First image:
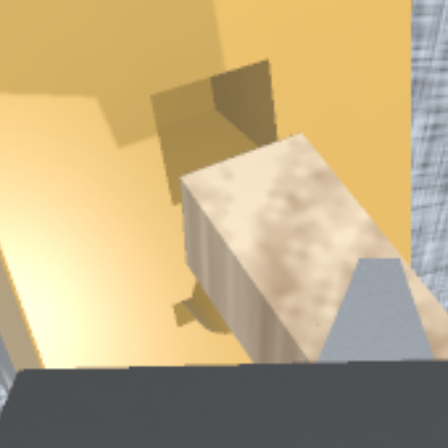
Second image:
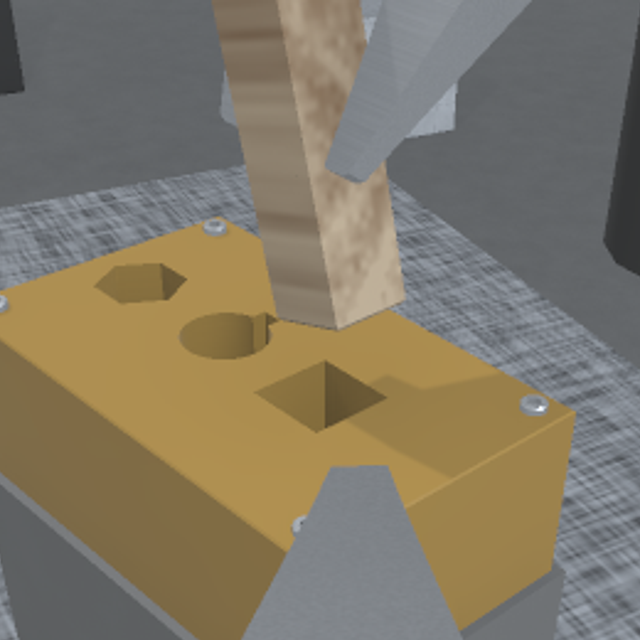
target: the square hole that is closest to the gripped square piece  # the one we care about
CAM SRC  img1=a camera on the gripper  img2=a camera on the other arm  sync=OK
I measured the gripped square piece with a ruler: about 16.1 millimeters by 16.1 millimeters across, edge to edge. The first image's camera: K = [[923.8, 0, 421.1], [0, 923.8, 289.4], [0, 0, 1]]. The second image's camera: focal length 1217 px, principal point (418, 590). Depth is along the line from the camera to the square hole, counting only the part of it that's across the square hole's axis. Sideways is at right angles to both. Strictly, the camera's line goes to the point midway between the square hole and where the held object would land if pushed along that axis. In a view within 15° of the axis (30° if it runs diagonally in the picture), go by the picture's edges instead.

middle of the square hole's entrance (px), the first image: (220, 133)
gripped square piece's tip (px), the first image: (239, 195)
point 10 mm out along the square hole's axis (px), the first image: (255, 165)
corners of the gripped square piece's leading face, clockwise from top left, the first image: (183, 175), (293, 135), (287, 213), (188, 253)
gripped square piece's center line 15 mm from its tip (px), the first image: (302, 280)
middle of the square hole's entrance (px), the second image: (320, 395)
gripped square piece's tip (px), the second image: (342, 312)
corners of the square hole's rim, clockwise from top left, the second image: (253, 392), (325, 360), (388, 398), (316, 433)
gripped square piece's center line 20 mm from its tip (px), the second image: (321, 196)
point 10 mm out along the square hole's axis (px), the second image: (320, 346)
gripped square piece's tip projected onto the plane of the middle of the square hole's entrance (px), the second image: (341, 385)
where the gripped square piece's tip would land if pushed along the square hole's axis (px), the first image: (186, 144)
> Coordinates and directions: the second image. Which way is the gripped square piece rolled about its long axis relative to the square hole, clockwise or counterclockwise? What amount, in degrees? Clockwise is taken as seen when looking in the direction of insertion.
1° counterclockwise
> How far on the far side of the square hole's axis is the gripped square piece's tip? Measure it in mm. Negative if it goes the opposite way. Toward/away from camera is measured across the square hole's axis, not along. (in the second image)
3.3
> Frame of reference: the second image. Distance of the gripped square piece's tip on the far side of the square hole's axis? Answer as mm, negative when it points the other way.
3.3
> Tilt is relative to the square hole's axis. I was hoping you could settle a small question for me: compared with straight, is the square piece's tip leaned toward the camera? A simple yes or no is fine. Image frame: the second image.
Yes
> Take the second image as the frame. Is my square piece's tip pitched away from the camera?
No.
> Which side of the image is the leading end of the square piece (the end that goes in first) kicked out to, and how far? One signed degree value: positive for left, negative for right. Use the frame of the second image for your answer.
-10°
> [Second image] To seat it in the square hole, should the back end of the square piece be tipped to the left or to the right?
right
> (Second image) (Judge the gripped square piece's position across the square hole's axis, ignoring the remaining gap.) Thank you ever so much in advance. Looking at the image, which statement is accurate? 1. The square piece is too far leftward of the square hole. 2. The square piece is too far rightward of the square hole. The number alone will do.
2
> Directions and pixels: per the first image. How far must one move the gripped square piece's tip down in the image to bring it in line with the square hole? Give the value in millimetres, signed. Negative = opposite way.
-4.2
